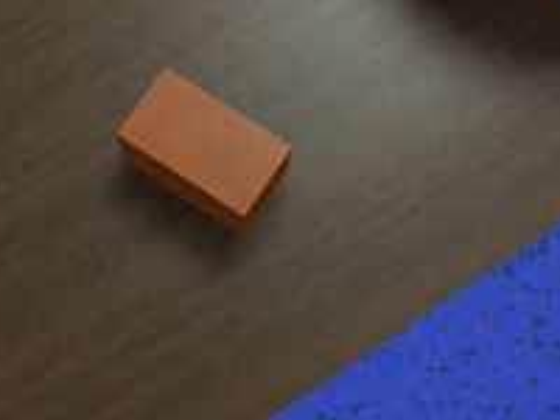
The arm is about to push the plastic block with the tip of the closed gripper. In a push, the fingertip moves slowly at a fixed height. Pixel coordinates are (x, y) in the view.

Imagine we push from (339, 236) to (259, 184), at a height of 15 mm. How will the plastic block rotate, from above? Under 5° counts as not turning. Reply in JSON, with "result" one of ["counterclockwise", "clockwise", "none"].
{"result": "none"}

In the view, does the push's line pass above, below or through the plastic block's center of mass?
Through it

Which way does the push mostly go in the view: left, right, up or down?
left
